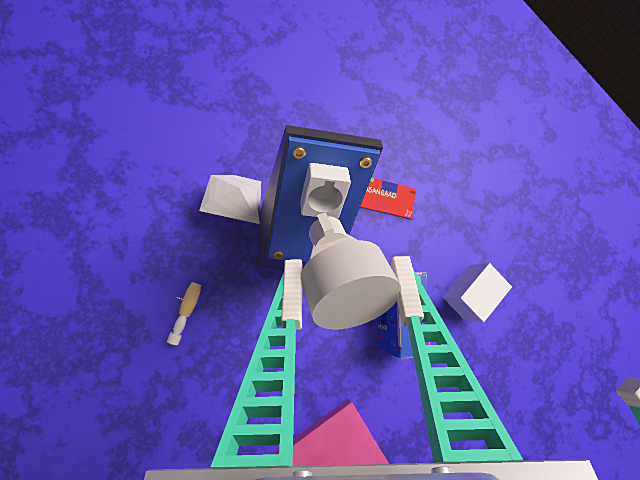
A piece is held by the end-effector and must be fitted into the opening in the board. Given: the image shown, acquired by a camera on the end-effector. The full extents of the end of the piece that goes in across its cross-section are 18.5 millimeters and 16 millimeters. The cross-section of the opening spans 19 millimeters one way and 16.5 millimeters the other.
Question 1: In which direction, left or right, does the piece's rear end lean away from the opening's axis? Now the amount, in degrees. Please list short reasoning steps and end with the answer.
Leading end at (324, 229)
30 mm back along its center line: (344, 274)
If it were straight, that would be at (330, 280)
The difference has a component of 14.9 px right
At about 2.4 px/mm, that's 14.9 / 2.4 = 6.2 mm
Its rear end leans asin(6.2 / 30) = 12° that way, so its leading end points left
Final answer: right, 12 degrees
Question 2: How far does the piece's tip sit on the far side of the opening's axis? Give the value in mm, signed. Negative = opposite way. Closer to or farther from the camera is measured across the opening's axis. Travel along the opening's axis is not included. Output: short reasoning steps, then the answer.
Leading end at (324, 229), opening at (325, 199)
Gap along the axis ≈ 11.0 mm
Pushed straight in, it lands at (323, 213)
Its miss has a component of 13.7 px away from the camera
Scale that way ≈ 1.55 px/mm
Offset = 13.7 / 1.55 = 8.8 mm
Final answer: +8.8
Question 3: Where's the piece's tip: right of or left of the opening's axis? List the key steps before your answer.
Leading end at (324, 229), opening at (325, 199)
Gap along the axis ≈ 11.0 mm
Pushed straight in, it lands at (323, 213)
Its miss has a component of 3.5 px left
Scale that way ≈ 2.08 px/mm
Offset = 3.5 / 2.08 = 1.7 mm
Final answer: left
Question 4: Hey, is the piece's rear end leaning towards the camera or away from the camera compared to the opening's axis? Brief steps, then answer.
Leading end at (324, 229)
30 mm back along its center line: (344, 274)
If it were straight, that would be at (330, 280)
The difference has a component of 2.3 px towards the camera
At about 1.46 px/mm, that's 2.3 / 1.46 = 1.6 mm
Its rear end leans asin(1.6 / 30) = 3° that way, so its leading end points away from the camera
Final answer: towards
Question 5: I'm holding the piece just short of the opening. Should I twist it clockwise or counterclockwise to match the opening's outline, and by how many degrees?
Clockwise, 22 degrees.
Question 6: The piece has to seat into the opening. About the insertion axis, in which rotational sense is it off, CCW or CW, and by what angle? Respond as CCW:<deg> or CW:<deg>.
CCW:22
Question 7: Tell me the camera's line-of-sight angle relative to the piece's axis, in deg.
44 degrees
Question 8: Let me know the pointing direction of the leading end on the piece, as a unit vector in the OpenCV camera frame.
[-0.26, -0.66, 0.70]
